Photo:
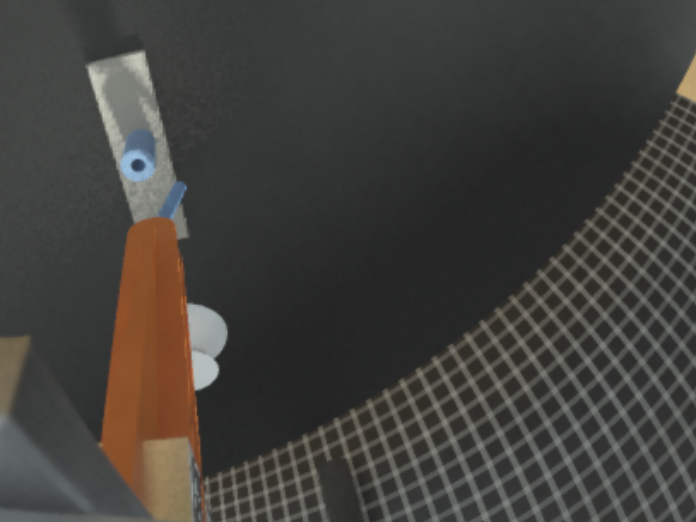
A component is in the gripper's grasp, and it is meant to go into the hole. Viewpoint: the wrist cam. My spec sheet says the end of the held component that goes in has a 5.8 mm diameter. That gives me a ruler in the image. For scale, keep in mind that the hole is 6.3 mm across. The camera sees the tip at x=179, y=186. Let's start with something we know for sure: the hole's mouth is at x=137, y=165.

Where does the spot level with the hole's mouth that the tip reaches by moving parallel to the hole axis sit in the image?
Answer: x=179, y=185
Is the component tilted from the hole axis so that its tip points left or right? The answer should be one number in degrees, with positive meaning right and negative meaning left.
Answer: 18
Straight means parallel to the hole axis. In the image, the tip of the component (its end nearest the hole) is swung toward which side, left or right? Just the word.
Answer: right
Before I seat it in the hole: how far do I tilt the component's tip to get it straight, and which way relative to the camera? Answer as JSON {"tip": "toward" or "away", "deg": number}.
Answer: {"tip": "away", "deg": 9}
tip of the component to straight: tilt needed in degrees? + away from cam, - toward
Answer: +9°
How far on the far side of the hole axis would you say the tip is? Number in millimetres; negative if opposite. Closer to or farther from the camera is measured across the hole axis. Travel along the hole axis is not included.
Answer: 9.6
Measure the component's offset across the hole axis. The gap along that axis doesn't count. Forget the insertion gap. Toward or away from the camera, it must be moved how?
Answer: Toward the camera
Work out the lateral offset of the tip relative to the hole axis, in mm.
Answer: 20.7
